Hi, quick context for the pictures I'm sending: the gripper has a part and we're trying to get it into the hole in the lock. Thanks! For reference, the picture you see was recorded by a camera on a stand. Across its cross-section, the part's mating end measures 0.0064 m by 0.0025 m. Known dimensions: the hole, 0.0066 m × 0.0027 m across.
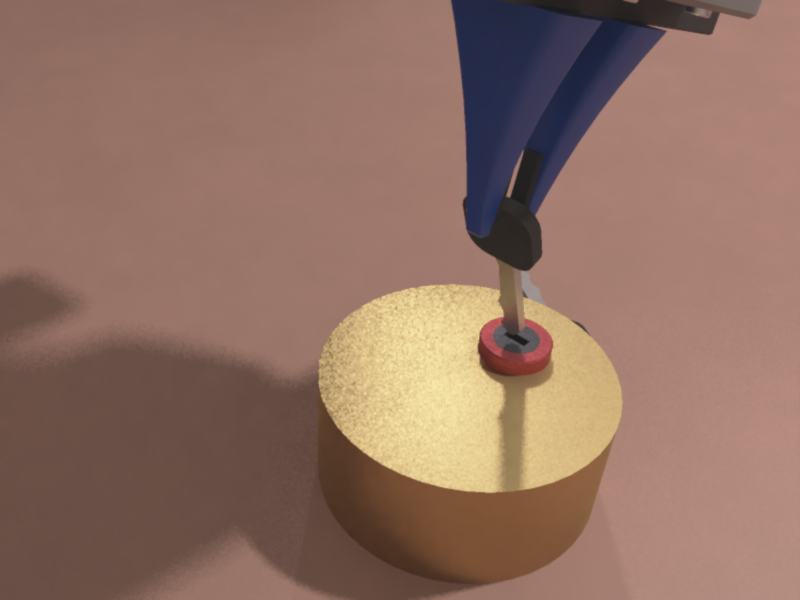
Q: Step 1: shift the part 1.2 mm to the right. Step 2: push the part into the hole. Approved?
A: No. Tilt the part's tail end 9 deg to the right and 19 deg away from the viewer, pivoting on its tip. Then make that move, and slide it straight in.
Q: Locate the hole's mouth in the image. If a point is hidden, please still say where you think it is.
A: (516, 338)
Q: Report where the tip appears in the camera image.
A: (513, 330)
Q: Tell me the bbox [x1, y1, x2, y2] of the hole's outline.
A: [503, 330, 529, 346]
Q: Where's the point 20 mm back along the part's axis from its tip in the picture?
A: (508, 283)
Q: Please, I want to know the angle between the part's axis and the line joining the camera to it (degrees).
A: 34
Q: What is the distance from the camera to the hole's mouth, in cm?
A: 21.8 cm
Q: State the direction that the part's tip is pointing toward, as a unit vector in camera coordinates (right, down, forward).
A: [0.17, 0.59, 0.79]
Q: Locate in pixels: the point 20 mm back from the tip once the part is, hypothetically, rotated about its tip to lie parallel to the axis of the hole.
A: (524, 266)
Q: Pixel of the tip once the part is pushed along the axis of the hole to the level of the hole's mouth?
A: (511, 337)
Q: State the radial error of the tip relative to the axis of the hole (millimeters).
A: 1.3
